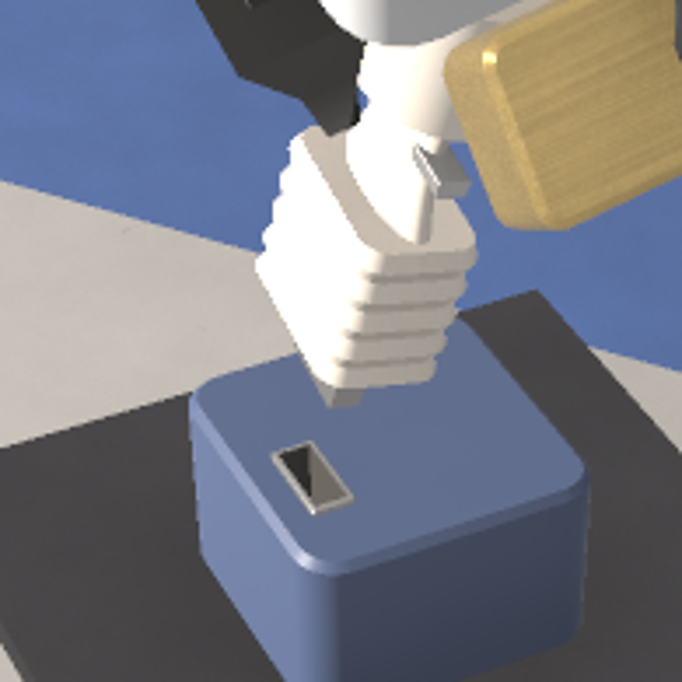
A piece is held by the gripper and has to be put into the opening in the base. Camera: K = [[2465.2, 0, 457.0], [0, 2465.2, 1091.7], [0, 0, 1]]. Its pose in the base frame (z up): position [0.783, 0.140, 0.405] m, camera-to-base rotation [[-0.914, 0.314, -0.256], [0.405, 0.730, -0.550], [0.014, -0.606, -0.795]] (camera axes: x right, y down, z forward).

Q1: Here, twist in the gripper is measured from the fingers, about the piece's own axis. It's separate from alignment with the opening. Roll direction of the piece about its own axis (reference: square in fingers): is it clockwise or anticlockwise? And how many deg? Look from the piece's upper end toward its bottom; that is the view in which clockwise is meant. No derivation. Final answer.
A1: Clockwise, 3°

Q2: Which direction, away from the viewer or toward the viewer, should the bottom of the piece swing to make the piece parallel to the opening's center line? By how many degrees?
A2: Toward, 4°

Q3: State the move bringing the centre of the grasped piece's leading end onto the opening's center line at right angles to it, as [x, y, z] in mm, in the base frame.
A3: [2.0, -4.9, 0.0]

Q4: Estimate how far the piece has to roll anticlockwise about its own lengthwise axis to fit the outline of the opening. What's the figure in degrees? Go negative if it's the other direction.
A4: 1

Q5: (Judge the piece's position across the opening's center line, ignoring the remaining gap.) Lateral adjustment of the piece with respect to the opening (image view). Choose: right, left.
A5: Left

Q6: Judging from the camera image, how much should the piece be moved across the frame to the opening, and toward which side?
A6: 4 mm toward the left

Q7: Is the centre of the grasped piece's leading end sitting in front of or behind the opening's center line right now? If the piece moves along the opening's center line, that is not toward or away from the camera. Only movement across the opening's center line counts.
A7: In front

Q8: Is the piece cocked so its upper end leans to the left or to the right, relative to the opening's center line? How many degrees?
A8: Right, 16°

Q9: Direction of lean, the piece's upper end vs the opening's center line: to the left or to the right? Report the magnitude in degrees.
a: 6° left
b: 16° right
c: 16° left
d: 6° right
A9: b

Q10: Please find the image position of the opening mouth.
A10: x=312, y=474

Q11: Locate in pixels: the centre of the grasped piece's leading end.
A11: x=325, y=376

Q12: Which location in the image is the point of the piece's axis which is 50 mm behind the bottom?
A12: x=390, y=179

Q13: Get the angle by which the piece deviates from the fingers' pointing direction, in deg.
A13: 28°

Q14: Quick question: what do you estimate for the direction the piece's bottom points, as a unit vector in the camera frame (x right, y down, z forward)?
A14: [-0.29, 0.54, 0.79]

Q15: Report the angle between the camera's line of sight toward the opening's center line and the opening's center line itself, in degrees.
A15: 51°

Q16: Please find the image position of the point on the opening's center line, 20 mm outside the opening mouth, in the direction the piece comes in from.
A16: x=309, y=399

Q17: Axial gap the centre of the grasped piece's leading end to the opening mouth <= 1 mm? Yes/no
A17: No

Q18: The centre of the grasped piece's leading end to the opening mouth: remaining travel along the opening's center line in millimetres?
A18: 28 mm

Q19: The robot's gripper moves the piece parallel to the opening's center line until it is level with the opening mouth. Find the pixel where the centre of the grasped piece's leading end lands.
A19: x=329, y=485
